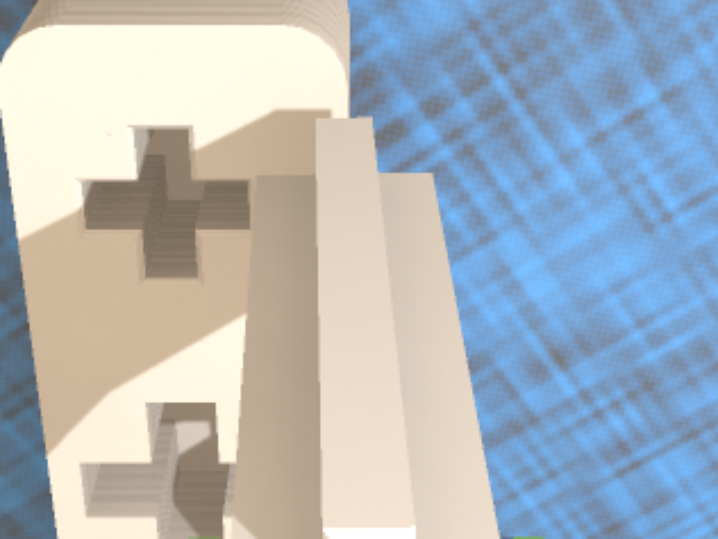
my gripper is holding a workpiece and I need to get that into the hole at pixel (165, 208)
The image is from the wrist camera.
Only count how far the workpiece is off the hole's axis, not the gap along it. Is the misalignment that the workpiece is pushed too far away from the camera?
No
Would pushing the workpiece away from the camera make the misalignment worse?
No
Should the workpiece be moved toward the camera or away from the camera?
away from the camera
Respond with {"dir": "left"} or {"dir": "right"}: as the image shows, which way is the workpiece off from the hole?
{"dir": "right"}
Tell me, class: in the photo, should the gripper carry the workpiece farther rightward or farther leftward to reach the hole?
It should carry it farther leftward.
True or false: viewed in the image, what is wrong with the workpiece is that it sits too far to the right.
True
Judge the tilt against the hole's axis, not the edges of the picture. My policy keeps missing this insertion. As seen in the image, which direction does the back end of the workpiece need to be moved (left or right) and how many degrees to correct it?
Left, 2 degrees
